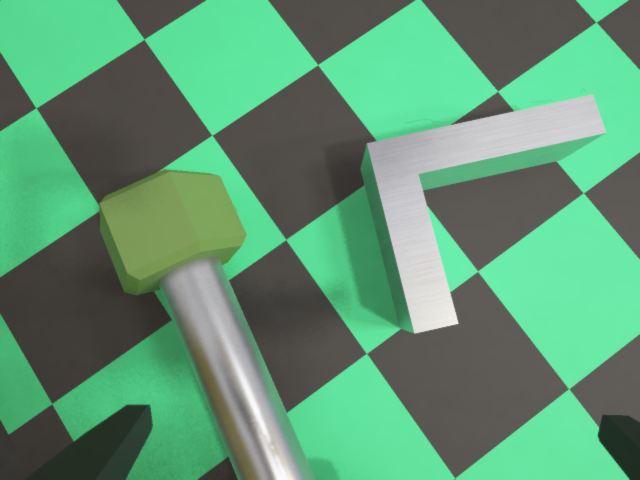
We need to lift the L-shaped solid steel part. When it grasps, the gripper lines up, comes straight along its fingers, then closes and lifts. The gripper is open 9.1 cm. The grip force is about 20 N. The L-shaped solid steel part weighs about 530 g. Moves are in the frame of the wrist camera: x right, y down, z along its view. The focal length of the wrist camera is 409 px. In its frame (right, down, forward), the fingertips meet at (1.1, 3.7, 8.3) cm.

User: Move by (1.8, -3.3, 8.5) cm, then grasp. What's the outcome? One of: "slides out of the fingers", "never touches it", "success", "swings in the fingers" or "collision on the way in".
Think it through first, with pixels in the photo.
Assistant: Open fingertips: (279, 246) and (501, 249)
Their height above the table: 1.0 cm
Way in: clear.
The fingers overlap it by 2.3 cm from their tips.
Width at the pads: 1.7 cm
Once gripped, the pads press on it head-on.
Weight: about 530 g
Center of mass: (448, 191)
The pads can hold that.
Answer: success

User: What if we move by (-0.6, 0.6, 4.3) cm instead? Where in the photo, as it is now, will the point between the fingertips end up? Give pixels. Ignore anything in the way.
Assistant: (336, 377)

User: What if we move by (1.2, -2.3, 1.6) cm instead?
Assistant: (414, 296)
